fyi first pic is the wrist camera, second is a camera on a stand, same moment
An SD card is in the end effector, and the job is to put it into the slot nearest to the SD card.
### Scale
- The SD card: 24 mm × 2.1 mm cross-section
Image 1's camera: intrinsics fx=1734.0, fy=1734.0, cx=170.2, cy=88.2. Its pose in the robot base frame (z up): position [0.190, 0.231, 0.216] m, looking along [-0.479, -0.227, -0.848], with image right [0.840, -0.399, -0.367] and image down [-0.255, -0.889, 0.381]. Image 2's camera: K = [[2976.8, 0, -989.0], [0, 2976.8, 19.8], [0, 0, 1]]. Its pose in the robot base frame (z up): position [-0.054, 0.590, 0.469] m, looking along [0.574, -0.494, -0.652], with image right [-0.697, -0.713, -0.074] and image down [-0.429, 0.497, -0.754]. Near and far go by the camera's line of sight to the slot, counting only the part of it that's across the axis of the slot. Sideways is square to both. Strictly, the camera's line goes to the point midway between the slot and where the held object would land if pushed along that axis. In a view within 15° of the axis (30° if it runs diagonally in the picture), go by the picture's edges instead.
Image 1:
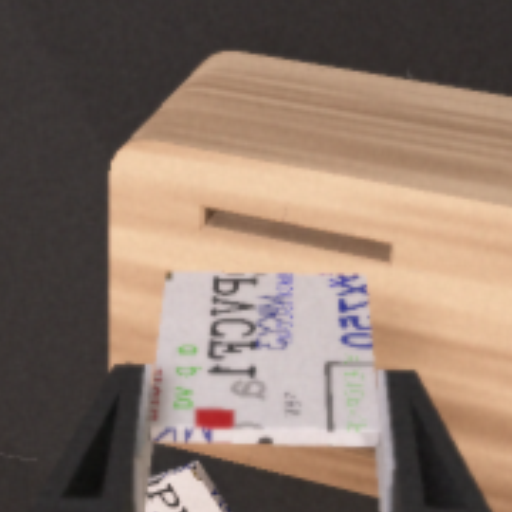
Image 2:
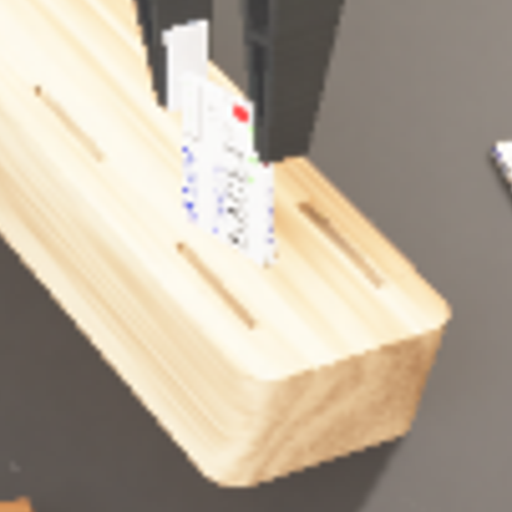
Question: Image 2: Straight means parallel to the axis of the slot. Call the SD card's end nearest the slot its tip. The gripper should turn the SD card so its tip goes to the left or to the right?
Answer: So the tip goes to the left.
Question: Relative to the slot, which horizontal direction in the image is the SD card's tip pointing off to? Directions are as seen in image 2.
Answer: Right
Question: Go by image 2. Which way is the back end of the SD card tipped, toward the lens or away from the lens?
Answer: Away from the lens
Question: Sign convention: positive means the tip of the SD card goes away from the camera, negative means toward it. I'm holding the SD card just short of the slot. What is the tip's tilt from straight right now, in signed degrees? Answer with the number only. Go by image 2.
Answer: -13
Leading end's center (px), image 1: [265, 279]
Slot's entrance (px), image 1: [294, 236]
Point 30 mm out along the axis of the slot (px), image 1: [212, 358]
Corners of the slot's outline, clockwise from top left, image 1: [203, 209], [389, 246], [388, 264], [203, 227]
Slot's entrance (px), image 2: [217, 283]
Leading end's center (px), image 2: [228, 242]
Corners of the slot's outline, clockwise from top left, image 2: [173, 243], [185, 240], [261, 323], [249, 327]
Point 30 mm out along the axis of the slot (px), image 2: [247, 172]
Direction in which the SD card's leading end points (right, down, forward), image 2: [0.17, 0.90, 0.39]
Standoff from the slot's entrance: 0.011 m
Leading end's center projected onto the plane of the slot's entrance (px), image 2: [217, 282]
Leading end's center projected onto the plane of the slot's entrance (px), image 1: [294, 237]
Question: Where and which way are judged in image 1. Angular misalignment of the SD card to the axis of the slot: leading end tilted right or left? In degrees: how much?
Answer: Left, 16°
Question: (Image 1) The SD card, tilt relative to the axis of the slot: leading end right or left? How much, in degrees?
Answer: Left, 16°
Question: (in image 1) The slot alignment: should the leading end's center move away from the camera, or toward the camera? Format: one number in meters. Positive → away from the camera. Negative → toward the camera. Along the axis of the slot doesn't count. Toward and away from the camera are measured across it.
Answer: 0.000
